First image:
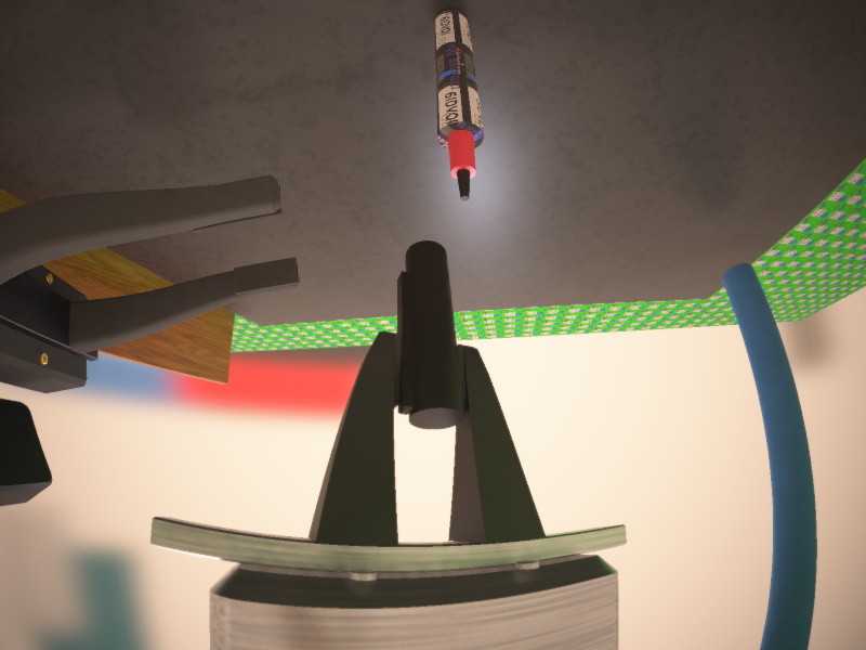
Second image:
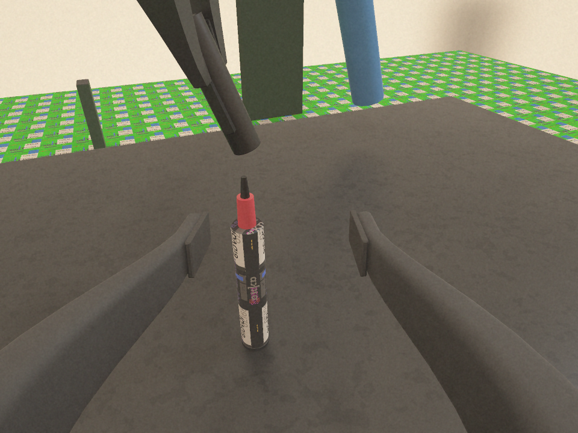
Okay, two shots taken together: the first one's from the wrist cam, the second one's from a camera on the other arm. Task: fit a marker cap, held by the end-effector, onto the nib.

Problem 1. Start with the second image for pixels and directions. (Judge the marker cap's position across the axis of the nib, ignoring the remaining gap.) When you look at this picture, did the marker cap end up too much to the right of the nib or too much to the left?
right

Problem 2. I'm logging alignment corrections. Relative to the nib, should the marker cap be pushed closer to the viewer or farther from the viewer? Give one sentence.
It should be pushed farther from the viewer.

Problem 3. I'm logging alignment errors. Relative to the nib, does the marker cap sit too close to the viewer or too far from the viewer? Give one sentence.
It sits too close to the viewer.
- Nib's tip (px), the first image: [464, 198]
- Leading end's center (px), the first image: [426, 255]
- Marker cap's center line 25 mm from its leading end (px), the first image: [430, 319]
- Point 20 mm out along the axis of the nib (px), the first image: [468, 252]
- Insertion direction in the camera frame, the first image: [-0.01, -0.97, 0.24]
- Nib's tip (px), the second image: [243, 176]
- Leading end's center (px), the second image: [247, 147]
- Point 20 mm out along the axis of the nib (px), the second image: [240, 137]
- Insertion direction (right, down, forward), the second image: [0.01, 0.84, 0.54]
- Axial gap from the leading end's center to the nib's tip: 20.4 mm
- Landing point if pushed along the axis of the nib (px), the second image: [249, 189]
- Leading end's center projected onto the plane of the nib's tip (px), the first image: [425, 201]

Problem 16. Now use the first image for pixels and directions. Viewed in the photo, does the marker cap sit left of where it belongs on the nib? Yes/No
Yes

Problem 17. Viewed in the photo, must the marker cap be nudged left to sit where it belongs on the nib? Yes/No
No

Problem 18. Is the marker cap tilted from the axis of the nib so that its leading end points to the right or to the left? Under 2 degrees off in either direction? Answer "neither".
Left

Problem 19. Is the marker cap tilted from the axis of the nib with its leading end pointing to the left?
Yes
